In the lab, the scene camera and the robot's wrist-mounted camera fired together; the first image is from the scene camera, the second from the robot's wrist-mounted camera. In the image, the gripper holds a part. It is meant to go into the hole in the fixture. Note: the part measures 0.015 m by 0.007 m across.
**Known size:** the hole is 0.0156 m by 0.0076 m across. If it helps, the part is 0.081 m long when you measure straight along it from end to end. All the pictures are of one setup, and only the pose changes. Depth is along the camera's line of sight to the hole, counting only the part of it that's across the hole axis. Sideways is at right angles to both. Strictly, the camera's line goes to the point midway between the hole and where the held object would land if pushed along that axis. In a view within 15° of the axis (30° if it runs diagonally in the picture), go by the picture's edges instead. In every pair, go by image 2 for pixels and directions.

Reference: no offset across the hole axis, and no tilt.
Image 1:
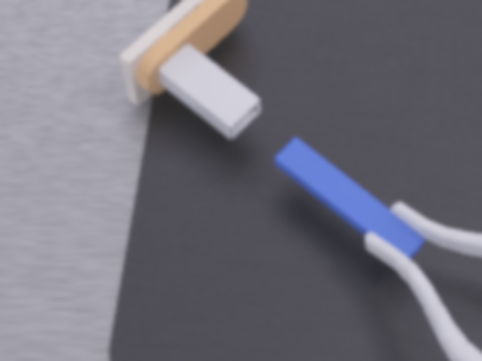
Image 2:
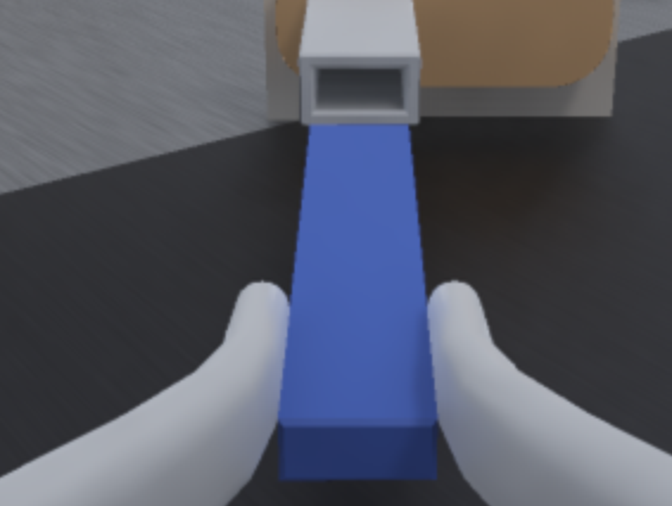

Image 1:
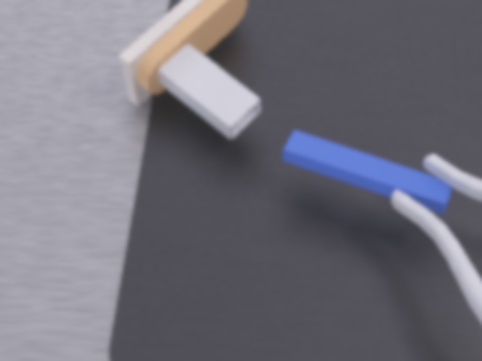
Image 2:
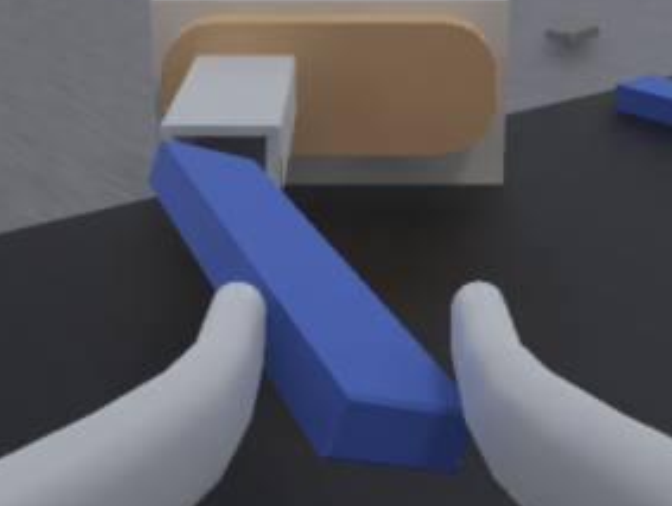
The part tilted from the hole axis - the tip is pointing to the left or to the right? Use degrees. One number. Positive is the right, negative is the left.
-19
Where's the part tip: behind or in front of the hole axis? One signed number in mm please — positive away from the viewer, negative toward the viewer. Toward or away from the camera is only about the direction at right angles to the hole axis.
-7.3
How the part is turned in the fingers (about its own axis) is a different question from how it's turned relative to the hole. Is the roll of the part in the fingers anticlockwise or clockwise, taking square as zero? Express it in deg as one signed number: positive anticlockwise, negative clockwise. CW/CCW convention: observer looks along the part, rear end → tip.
-20

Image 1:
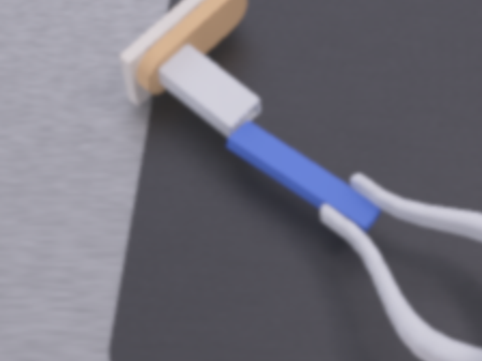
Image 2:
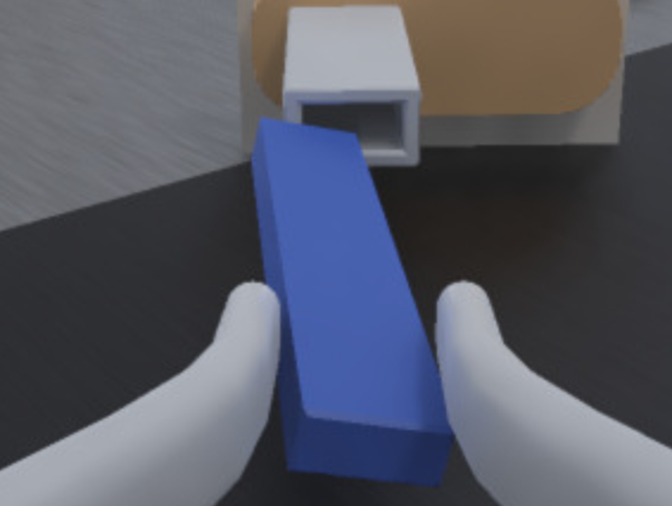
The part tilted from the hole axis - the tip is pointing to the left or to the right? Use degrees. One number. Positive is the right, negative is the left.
-5
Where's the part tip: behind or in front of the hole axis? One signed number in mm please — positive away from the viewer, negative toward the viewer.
2.2
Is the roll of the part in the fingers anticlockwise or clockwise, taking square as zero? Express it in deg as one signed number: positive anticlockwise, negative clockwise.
-13
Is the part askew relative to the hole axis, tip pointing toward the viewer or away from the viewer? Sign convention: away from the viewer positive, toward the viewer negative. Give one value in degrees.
0

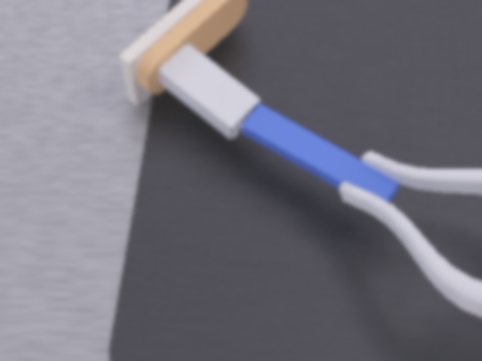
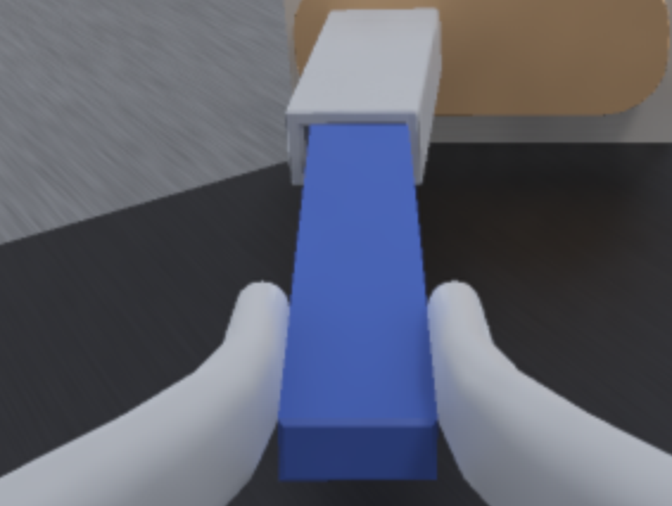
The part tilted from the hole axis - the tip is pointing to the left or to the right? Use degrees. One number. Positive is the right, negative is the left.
-6
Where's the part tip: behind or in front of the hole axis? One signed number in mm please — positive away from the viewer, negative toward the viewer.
-2.2
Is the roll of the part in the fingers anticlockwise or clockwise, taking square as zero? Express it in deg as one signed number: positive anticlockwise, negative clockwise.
0
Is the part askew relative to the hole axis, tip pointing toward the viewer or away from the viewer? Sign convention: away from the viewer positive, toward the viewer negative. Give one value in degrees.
6
